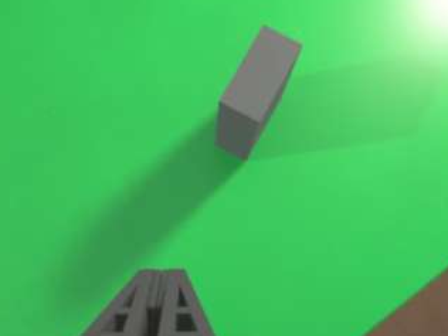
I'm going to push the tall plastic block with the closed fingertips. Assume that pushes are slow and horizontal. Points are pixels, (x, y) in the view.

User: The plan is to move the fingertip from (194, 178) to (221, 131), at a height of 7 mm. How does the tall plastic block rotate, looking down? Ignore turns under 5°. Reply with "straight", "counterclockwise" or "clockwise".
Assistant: clockwise
